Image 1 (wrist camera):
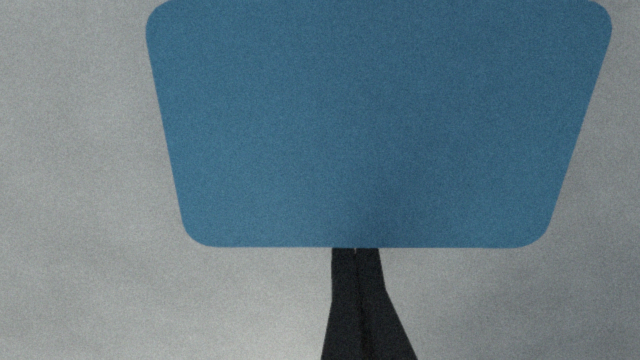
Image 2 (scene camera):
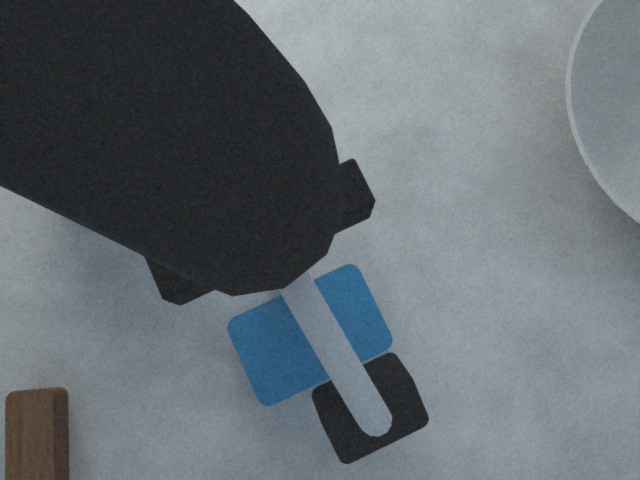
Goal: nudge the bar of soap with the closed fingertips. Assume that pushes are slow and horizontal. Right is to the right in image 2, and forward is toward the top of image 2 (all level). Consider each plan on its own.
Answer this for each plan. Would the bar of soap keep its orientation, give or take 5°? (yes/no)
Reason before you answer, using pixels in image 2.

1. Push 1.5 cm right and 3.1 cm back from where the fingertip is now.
Center of mass: (310, 334)
Path: (276, 262) to (299, 312)
The line of the push goes through the center of mass.
That leaves almost no lever to turn it.
Answer: yes

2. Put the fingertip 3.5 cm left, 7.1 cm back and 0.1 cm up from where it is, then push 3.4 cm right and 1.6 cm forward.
Center of mass: (310, 334)
Path: (217, 377) to (273, 351)
Looking along the push, its line passes 0.1 cm left of the center of mass.
That leaves almost no lever to turn it.
Answer: yes

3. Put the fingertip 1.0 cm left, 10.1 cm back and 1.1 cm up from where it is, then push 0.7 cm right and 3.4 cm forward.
Center of mass: (310, 334)
Path: (256, 431) to (268, 372)
Looking along the push, its line passes 1.9 cm left of the center of mass.
Pushing on the left turns it clockwise.
Answer: no

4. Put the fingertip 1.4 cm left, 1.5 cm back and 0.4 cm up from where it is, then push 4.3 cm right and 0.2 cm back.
Center of mass: (310, 334)
Path: (252, 285) to (321, 289)
Looking along the push, its line passes 2.8 cm left of the center of mass.
Pushing on the left turns it clockwise.
Answer: no

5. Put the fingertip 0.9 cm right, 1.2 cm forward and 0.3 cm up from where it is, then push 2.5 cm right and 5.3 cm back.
Center of mass: (310, 334)
Path: (290, 242) to (331, 329)
Looking along the push, its line passes 1.3 cm left of the center of mass.
Pushing on the left turns it clockwise.
Answer: no
